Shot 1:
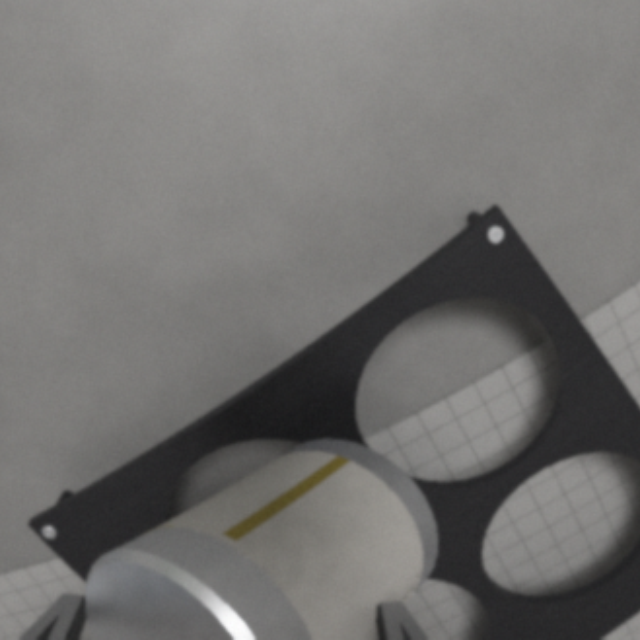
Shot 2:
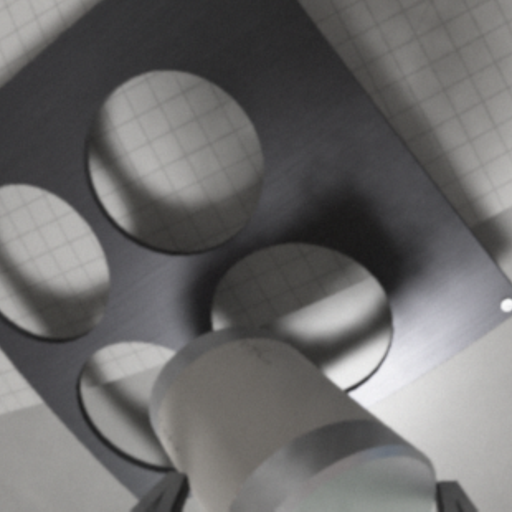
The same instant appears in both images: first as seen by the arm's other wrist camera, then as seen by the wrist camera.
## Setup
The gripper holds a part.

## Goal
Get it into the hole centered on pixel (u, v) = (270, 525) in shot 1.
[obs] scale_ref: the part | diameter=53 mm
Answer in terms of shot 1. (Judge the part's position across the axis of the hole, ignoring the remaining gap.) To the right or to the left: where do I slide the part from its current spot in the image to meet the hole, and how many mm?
To the left, 23 mm
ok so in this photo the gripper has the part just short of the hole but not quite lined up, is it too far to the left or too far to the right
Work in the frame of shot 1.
too far to the right
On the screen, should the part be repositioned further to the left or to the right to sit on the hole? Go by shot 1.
It should be repositioned further to the left.
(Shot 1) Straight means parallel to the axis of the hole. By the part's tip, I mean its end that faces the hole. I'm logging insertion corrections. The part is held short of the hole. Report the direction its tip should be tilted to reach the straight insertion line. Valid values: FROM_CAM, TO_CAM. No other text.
TO_CAM
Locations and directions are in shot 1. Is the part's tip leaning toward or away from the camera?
It's leaning away from the camera.
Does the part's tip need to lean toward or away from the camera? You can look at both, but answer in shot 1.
It needs to lean toward the camera.
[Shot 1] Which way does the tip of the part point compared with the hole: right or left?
Right
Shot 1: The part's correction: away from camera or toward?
Away from the camera.
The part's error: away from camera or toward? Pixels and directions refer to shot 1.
Toward the camera.
